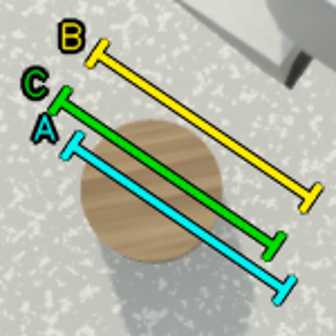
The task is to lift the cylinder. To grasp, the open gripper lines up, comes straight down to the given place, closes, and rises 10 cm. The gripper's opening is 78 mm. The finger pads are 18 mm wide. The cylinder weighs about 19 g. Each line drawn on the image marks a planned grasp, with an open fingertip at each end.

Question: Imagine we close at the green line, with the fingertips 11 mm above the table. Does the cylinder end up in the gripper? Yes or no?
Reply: Yes
